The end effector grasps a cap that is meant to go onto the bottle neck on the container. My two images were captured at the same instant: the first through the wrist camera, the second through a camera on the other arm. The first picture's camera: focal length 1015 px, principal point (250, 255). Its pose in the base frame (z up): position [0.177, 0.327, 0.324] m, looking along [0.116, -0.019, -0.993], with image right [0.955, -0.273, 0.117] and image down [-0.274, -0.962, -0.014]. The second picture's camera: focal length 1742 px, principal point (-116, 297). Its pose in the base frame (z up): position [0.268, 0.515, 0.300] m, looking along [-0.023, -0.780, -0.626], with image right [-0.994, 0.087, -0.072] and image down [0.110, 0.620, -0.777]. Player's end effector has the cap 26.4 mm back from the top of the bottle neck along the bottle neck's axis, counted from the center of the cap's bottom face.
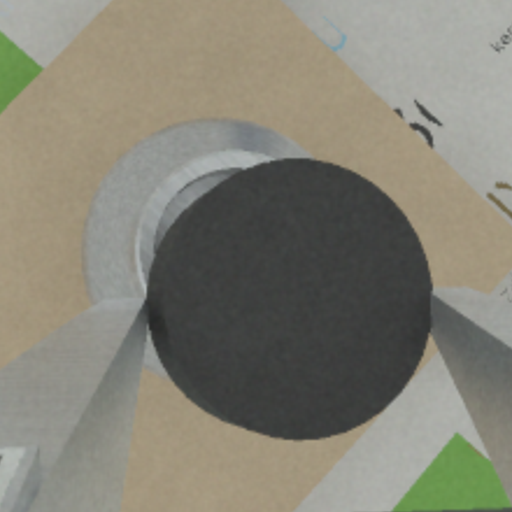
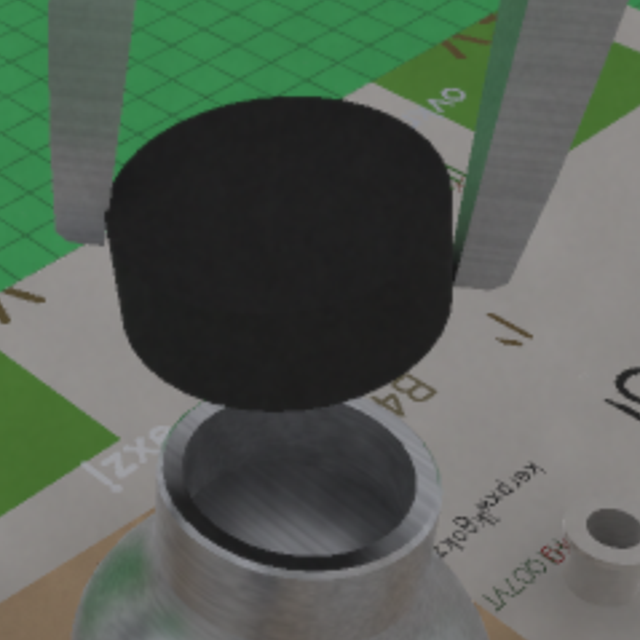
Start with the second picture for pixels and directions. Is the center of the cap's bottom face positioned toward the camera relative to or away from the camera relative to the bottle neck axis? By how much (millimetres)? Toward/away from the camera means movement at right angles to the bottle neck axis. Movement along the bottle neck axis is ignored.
away, 10 mm

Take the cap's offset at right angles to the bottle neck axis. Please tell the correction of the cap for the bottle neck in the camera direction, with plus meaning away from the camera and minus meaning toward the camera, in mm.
-10 mm

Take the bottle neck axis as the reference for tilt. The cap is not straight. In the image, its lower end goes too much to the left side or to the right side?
right

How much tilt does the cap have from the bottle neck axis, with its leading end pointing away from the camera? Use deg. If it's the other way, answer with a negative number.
4

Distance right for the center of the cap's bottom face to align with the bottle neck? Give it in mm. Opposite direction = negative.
5
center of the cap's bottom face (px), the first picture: (272, 302)
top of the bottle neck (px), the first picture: (236, 249)
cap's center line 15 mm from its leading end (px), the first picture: (295, 298)
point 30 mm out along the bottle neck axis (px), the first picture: (252, 246)
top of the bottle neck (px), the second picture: (298, 470)
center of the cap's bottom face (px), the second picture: (283, 296)
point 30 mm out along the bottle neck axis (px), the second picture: (313, 324)
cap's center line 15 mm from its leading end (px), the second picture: (276, 221)
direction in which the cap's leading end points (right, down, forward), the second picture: [0.22, 0.73, 0.65]
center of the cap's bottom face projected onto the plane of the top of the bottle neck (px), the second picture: (271, 422)
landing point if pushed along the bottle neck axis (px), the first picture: (256, 298)

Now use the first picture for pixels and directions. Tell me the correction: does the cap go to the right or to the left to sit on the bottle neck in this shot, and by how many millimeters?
To the left, 4 millimeters
